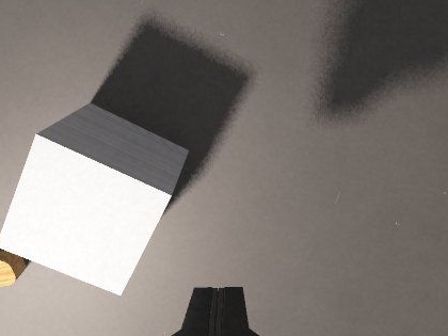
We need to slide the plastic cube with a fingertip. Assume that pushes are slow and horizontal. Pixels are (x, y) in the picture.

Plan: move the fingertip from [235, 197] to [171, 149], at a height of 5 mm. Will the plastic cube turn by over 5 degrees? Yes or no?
Yes
